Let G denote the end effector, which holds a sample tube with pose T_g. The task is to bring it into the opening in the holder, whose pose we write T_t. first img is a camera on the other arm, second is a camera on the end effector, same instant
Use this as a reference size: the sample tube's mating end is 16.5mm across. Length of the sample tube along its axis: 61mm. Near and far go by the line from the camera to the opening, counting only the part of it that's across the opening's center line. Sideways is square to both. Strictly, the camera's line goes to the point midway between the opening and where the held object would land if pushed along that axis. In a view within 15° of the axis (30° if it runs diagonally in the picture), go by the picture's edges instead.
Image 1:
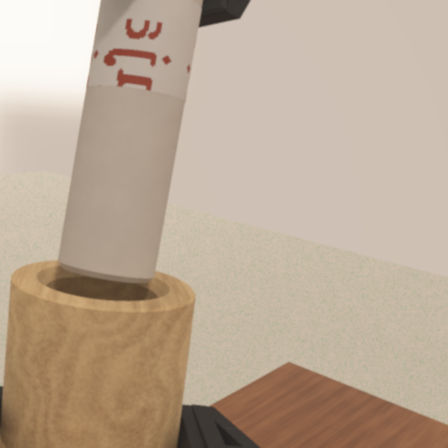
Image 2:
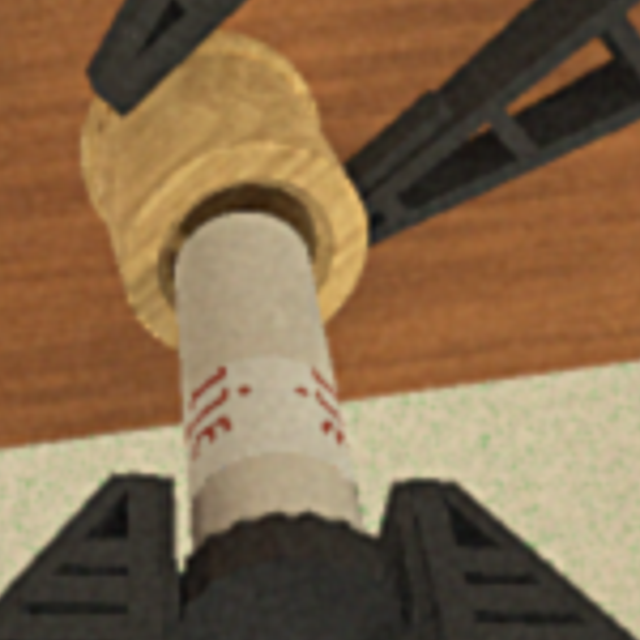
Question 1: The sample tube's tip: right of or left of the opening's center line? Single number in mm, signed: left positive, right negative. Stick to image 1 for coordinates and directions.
-0.2
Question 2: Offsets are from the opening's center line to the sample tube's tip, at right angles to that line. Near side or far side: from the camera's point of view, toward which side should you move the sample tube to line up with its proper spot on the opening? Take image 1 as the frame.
Near side
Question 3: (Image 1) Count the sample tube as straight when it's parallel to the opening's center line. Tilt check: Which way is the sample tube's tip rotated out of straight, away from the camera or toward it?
The tip is rotated 7° toward the camera.
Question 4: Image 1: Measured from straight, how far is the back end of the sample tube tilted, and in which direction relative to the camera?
7°, away from the camera
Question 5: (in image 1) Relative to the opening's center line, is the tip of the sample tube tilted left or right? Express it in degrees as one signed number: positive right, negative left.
-4
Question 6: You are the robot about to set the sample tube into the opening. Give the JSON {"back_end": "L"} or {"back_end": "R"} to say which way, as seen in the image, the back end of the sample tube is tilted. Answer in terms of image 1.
{"back_end": "R"}
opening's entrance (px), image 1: (102, 281)
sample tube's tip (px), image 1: (104, 273)
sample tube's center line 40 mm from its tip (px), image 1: (145, 37)
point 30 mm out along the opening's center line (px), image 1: (120, 101)
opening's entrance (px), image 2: (246, 259)
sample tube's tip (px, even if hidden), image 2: (241, 266)
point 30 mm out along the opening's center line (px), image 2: (305, 401)
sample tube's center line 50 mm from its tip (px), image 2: (278, 549)
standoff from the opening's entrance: 1.1 mm
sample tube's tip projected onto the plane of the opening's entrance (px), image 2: (239, 262)
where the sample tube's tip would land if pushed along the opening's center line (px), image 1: (104, 280)
